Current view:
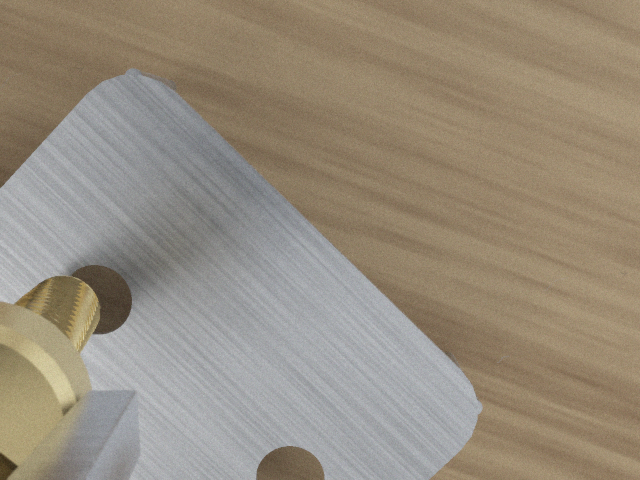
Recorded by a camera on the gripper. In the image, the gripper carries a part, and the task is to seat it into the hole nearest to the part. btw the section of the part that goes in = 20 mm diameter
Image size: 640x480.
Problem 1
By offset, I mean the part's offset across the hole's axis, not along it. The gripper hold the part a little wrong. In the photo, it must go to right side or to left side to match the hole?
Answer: Right side
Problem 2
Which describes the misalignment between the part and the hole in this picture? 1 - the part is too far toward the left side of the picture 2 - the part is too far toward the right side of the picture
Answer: 1
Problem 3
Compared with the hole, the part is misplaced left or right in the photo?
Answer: Left
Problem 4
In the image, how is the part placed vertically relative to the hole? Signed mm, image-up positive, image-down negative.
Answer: -0.7 mm
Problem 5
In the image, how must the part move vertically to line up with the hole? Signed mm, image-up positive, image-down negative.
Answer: +0.7 mm
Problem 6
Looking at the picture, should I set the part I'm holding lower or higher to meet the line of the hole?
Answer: higher
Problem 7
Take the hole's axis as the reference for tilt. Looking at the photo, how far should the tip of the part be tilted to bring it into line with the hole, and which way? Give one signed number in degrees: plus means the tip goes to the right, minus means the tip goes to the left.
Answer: 8°
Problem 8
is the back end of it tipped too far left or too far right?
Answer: right
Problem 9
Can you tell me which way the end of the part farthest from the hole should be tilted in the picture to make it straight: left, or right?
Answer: Left
